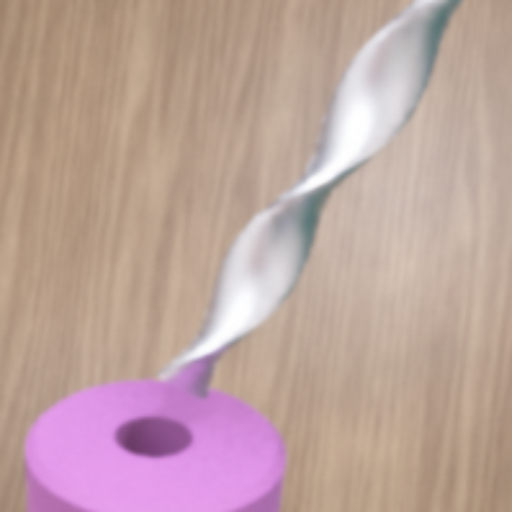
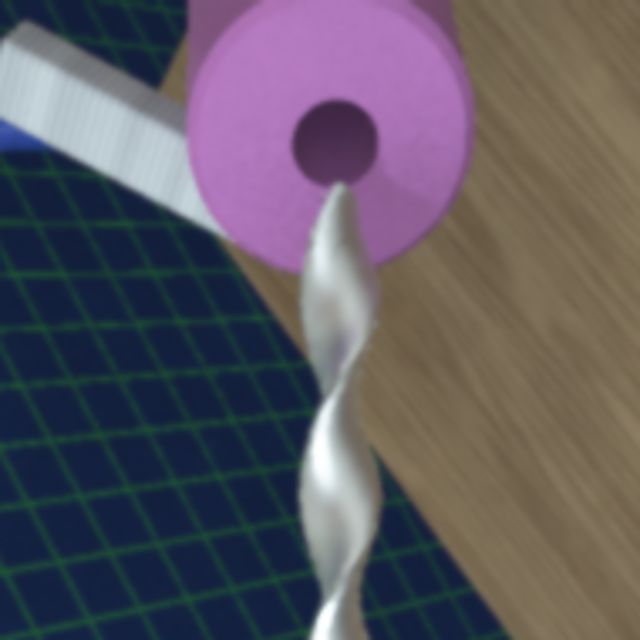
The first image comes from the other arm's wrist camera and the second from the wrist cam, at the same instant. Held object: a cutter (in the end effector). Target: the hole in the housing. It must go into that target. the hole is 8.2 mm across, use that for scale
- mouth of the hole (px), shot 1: (153, 436)
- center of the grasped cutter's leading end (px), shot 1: (182, 386)
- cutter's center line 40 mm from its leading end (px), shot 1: (428, 18)
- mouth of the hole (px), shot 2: (335, 144)
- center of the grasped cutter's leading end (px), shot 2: (340, 205)
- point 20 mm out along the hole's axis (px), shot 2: (347, 258)
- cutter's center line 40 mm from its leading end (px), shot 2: (341, 630)
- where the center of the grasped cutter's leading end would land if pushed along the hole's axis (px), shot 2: (337, 178)
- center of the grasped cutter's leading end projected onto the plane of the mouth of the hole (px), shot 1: (179, 429)
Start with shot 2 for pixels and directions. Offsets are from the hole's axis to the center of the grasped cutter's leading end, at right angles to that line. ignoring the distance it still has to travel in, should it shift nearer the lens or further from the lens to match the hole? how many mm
nearer the lens, 3.1 mm
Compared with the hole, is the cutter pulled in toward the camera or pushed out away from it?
Pushed out
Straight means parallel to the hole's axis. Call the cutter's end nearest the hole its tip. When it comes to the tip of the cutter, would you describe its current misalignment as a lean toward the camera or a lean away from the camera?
Toward
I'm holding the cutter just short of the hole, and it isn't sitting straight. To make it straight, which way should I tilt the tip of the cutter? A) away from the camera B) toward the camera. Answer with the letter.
A
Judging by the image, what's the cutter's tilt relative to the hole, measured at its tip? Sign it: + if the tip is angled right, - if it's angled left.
6°
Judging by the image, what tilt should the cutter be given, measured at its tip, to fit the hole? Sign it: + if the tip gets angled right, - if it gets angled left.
-6°
